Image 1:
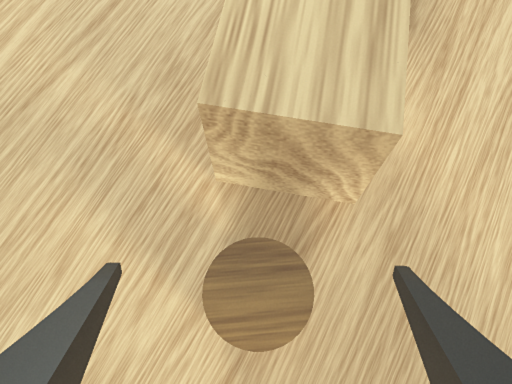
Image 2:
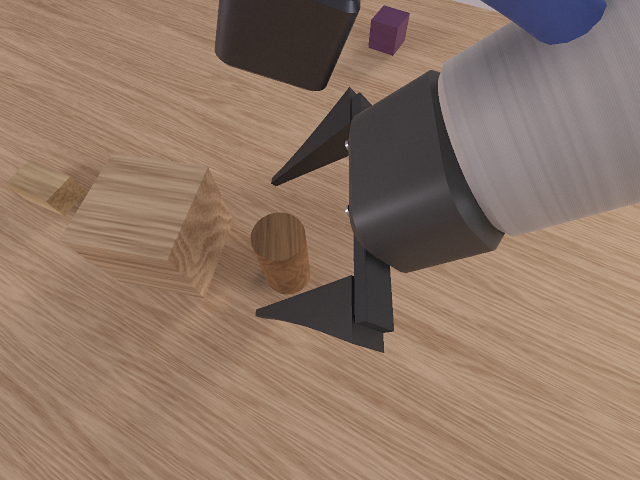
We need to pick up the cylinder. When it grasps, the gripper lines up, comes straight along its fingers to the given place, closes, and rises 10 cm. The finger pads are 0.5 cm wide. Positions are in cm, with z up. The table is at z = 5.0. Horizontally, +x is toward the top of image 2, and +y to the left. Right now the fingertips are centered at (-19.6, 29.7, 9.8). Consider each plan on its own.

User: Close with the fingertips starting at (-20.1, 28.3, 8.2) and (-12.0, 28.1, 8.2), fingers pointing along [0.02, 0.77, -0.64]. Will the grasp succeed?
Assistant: No

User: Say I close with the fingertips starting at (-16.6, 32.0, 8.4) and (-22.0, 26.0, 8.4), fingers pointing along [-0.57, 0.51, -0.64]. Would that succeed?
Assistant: Yes.

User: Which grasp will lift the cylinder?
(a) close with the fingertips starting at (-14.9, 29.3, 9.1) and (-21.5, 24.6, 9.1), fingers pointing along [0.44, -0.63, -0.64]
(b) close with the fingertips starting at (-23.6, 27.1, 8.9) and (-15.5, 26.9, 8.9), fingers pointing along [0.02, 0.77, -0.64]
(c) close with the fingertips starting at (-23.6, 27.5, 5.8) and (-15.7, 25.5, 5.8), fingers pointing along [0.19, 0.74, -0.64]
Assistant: (a)

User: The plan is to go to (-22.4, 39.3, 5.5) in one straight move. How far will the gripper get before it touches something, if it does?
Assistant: About 4.5 cm

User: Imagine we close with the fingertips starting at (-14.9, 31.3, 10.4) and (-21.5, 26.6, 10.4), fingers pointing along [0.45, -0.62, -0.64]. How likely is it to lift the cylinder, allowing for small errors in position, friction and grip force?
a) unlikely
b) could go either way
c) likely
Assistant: b

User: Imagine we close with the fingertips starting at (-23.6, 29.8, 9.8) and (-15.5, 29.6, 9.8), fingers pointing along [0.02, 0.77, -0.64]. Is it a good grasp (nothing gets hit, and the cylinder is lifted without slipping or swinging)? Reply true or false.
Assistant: true

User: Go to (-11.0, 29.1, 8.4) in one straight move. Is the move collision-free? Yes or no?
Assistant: No

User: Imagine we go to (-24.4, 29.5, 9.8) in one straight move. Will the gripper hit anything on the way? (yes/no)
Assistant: yes
